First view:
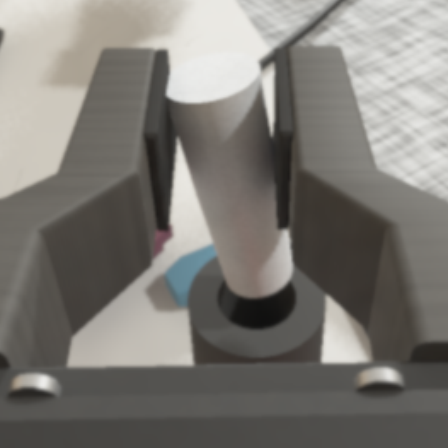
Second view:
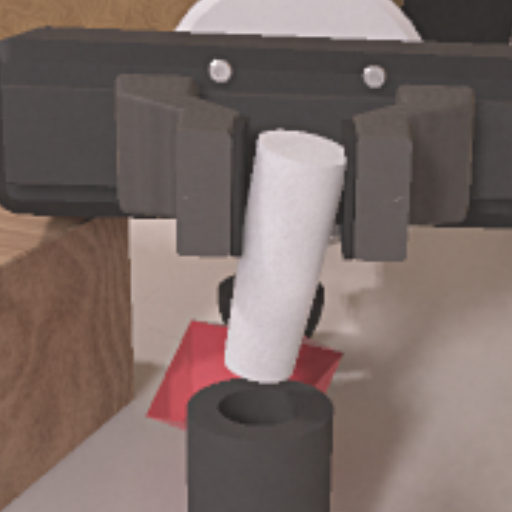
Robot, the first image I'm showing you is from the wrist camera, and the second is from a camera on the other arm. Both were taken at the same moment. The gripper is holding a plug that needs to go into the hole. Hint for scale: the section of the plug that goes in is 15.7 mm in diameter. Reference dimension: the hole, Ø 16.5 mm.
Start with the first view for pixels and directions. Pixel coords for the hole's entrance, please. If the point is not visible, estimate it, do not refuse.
[256, 296]
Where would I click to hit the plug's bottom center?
[259, 271]
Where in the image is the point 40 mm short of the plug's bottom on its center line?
[217, 101]
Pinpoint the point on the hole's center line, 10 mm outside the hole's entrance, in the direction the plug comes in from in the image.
[256, 263]
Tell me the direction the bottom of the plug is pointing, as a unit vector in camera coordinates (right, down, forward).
[0.18, 0.85, 0.50]
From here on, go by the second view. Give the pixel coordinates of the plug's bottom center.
[258, 364]
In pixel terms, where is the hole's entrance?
[260, 406]
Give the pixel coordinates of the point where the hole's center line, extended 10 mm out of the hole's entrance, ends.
[260, 360]
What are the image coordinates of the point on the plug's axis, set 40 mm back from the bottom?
[299, 173]
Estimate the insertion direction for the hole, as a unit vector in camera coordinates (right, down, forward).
[-0.05, 0.92, 0.39]
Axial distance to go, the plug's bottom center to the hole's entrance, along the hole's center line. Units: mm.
8.7 mm
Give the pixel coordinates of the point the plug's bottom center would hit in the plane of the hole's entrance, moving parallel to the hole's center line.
[258, 404]
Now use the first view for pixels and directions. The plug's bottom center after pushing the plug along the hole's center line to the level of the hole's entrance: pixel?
[259, 300]
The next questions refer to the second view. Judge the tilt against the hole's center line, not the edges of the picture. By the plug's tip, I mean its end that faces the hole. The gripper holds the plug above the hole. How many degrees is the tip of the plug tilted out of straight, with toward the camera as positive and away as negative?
-5°
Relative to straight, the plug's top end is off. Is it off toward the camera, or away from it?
toward
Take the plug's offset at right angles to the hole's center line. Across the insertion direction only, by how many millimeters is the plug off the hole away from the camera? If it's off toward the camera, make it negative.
+1.0 mm
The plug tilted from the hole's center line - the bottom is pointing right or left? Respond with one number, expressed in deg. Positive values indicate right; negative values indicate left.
-10
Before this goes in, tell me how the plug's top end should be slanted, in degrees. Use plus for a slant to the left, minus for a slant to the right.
+10°
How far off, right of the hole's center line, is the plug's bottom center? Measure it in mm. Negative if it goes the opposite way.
-0.4
